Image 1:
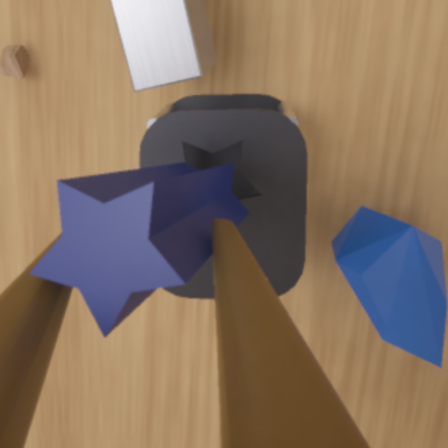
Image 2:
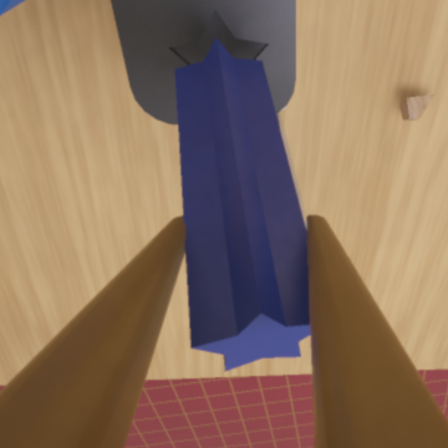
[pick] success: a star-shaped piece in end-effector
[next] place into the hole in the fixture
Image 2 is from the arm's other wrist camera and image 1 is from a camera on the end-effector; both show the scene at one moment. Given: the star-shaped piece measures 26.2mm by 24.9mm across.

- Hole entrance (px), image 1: [213, 180]
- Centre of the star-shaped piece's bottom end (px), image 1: [208, 198]
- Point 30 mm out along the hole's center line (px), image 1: [205, 210]
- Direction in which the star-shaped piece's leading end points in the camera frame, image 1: [0.23, -0.04, 0.97]
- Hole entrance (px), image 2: [220, 61]
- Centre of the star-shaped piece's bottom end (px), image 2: [220, 76]
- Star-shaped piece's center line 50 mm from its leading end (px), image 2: [240, 205]
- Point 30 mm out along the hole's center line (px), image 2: [216, 104]
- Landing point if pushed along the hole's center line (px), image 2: [221, 57]
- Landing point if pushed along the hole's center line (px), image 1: [211, 184]

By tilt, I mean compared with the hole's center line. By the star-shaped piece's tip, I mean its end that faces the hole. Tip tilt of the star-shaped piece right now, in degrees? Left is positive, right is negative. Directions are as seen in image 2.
+9°

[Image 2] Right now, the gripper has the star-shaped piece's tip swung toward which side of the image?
Left

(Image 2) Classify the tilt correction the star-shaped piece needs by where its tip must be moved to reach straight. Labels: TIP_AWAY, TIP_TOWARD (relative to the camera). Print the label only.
TIP_AWAY

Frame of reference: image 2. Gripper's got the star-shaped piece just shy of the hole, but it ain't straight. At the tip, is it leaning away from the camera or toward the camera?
Toward

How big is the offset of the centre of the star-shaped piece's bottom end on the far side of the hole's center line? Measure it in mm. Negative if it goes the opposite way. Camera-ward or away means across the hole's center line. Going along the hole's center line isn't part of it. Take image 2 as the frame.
-1.5

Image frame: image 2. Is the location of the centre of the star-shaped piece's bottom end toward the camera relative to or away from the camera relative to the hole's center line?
Toward

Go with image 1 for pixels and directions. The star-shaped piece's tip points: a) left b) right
b
